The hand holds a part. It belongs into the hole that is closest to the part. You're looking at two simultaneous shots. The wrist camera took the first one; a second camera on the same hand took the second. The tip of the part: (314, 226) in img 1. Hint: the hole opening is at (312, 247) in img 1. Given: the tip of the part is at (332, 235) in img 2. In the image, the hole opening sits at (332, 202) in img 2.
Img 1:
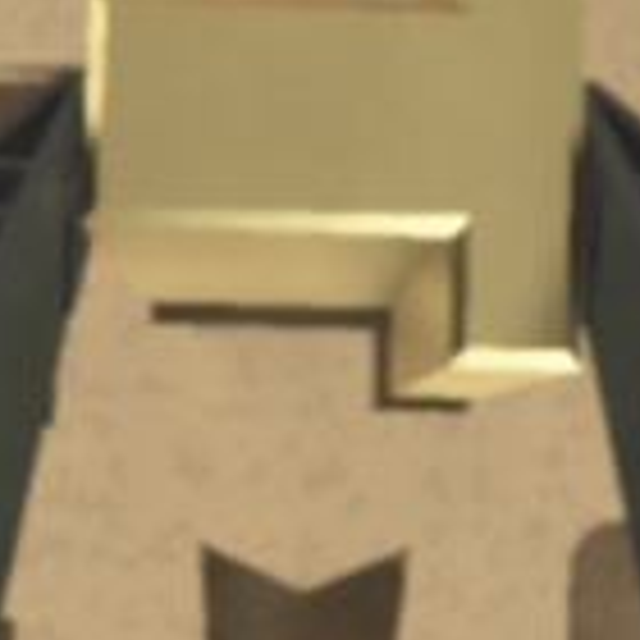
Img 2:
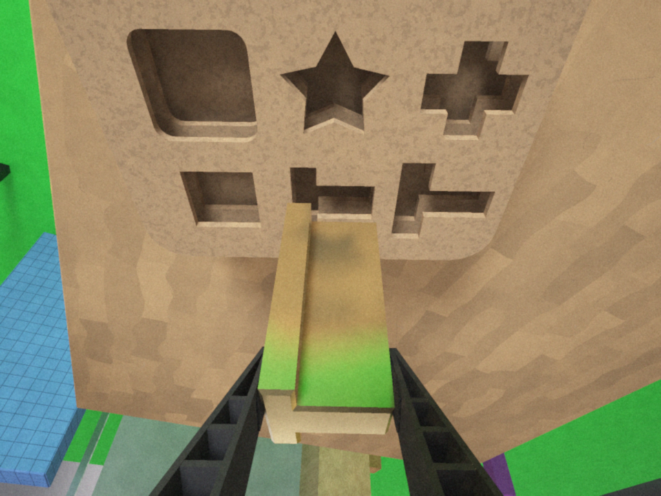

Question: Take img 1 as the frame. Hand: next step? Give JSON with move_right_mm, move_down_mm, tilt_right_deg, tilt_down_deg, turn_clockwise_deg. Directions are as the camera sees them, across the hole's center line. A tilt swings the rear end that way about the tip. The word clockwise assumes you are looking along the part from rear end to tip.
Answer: {"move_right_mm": 0.0, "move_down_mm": 0.2, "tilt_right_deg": 0, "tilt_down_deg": 0, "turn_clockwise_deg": 0}
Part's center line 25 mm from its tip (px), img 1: (319, 200)
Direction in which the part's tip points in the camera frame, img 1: [0.00, 0.15, 0.99]
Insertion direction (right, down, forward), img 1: [0.01, 0.14, 0.99]
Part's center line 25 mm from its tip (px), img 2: (331, 277)
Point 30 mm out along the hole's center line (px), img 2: (332, 244)
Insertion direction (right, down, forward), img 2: [0.01, -0.70, 0.72]
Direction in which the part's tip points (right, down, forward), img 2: [0.02, -0.70, 0.71]
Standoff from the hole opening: 23.5 mm
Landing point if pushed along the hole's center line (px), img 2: (332, 203)
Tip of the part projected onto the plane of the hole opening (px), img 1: (312, 246)
